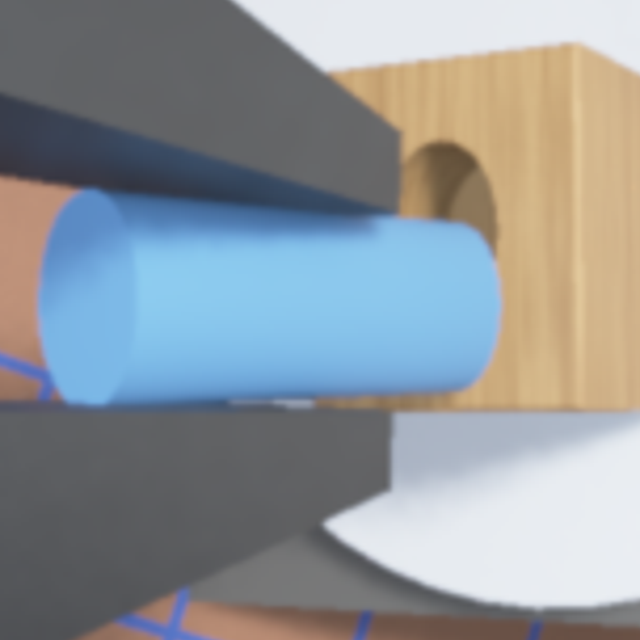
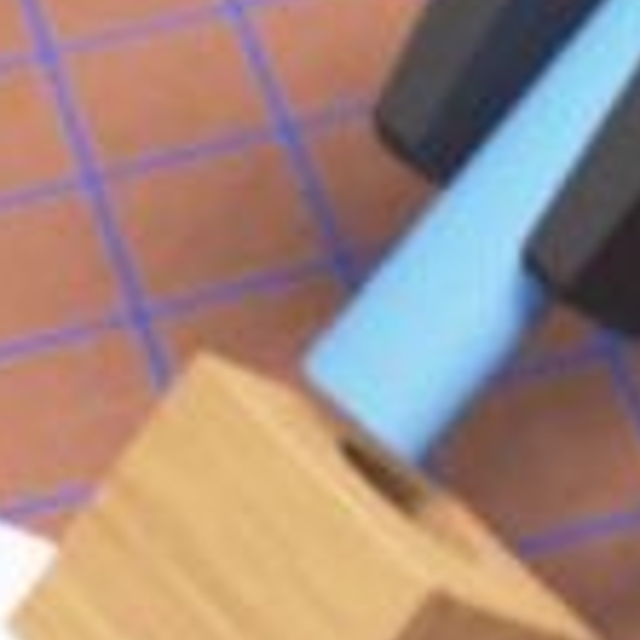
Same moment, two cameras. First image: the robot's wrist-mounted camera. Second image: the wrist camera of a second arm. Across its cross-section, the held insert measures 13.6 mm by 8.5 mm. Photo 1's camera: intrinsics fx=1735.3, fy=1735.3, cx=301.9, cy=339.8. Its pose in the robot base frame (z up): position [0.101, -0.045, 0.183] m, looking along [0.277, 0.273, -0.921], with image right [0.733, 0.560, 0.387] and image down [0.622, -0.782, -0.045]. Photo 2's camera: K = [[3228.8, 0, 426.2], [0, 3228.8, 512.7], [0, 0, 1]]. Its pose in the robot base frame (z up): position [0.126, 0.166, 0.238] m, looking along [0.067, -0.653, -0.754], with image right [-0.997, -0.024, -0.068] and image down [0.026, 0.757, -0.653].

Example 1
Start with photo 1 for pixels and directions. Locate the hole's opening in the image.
[439, 233]
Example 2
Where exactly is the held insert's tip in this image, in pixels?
[454, 307]
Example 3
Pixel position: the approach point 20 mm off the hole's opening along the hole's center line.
[322, 208]
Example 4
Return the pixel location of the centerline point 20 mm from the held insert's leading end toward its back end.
[302, 304]
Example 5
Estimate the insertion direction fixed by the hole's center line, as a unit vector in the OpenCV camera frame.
[0.49, 0.04, 0.87]
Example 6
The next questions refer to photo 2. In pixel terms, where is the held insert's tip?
[359, 416]
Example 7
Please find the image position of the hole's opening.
[406, 500]
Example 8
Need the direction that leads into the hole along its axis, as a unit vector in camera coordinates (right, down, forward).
[-0.59, 0.78, 0.19]
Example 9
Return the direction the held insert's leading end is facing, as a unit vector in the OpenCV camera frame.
[-0.64, 0.76, 0.05]
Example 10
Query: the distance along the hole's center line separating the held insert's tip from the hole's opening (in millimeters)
2.7 mm
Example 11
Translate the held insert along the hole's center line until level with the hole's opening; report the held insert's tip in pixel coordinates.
[338, 444]
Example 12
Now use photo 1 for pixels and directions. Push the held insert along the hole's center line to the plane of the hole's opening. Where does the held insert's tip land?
[468, 309]
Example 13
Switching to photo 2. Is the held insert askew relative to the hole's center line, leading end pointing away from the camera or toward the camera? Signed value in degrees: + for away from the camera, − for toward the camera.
-7.9
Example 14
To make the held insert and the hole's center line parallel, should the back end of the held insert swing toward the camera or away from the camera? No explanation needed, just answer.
Toward
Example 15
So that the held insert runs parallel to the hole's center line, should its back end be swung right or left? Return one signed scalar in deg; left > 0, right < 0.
3.2
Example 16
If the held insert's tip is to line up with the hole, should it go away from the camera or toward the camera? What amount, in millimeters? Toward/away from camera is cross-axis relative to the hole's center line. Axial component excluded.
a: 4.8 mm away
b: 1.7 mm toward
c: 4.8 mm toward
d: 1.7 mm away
b
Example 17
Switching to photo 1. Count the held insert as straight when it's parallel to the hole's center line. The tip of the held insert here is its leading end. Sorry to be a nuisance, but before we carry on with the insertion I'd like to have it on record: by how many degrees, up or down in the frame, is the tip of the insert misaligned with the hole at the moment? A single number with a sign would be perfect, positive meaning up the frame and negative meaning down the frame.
+3.7°
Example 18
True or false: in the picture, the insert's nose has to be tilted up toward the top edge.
False
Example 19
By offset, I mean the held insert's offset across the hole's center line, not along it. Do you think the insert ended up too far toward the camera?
Yes
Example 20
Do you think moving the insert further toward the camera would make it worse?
Yes
